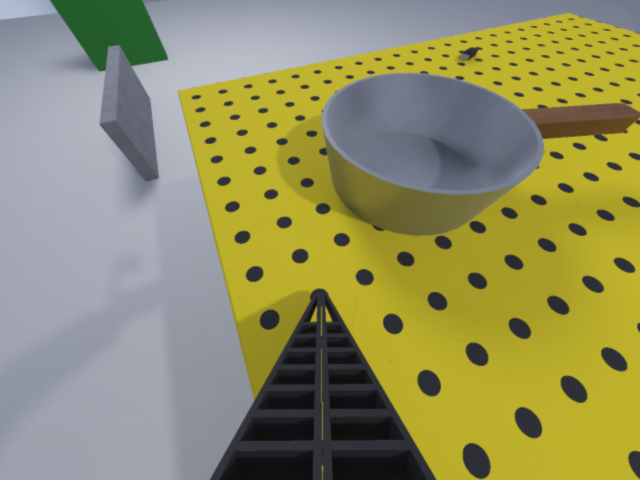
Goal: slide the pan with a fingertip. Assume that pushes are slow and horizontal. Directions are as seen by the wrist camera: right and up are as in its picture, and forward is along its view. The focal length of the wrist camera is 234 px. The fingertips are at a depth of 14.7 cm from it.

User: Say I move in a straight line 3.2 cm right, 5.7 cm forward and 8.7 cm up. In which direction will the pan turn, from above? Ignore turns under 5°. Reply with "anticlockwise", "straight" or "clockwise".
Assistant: clockwise

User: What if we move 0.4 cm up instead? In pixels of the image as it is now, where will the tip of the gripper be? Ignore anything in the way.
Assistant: [321, 292]

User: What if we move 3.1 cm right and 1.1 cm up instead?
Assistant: [369, 281]

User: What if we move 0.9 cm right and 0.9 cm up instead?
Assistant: [335, 284]

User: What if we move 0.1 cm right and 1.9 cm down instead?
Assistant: [322, 328]

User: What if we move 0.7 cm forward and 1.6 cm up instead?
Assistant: [321, 270]
